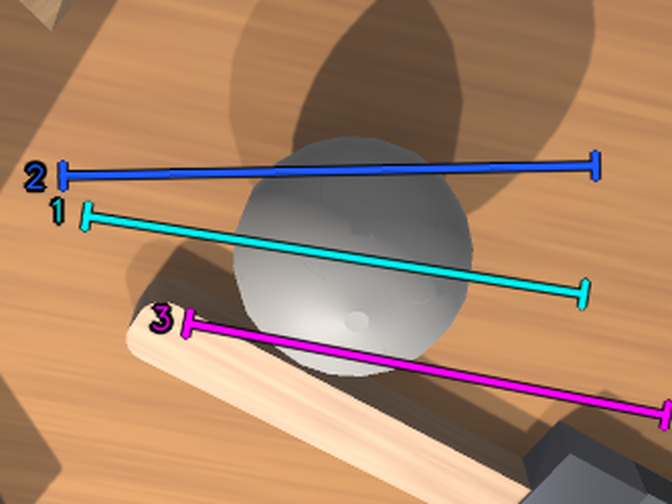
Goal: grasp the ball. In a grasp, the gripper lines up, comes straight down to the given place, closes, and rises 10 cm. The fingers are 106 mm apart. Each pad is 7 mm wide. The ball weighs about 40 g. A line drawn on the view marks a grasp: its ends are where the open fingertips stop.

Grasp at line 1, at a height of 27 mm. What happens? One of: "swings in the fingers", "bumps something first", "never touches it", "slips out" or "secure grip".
secure grip
